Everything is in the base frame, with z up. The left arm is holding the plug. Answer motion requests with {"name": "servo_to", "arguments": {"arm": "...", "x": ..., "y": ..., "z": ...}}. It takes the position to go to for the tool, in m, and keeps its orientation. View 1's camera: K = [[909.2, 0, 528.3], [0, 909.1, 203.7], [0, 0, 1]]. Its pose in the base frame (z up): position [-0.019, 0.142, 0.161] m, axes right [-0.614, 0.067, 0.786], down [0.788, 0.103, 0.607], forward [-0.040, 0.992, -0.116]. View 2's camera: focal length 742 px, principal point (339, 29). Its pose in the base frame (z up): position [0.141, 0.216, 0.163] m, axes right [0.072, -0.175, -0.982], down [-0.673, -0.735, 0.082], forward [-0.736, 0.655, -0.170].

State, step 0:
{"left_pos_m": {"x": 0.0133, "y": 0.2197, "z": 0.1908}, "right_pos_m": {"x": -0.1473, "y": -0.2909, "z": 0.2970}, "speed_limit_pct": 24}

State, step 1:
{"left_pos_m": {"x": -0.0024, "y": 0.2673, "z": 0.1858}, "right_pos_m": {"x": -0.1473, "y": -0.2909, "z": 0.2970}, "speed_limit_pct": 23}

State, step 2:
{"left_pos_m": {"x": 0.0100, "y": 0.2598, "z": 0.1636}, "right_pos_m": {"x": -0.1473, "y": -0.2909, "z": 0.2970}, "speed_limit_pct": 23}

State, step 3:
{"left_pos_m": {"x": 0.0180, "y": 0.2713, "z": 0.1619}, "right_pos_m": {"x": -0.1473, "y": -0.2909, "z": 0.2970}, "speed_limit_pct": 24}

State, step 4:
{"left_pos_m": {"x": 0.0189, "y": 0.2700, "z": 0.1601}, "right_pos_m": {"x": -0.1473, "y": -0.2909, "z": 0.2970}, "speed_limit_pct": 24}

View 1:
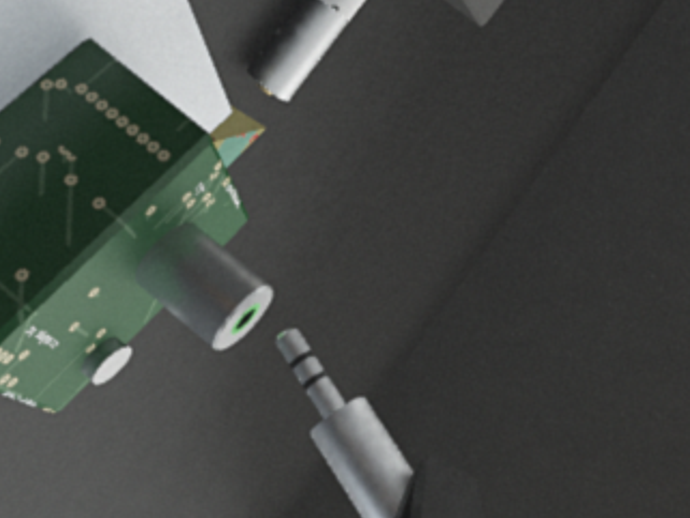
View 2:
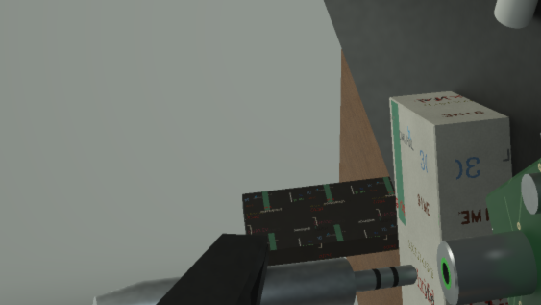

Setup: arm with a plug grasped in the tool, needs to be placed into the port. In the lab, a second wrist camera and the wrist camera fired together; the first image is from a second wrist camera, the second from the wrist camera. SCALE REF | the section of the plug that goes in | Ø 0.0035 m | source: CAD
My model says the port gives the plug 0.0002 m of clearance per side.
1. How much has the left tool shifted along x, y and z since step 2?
{"x": 0.0089, "y": 0.0102, "z": -0.0035}

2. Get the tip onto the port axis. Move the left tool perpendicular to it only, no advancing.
{"name": "servo_to", "arguments": {"arm": "left", "x": 0.0205, "y": 0.2686, "z": 0.1601}}
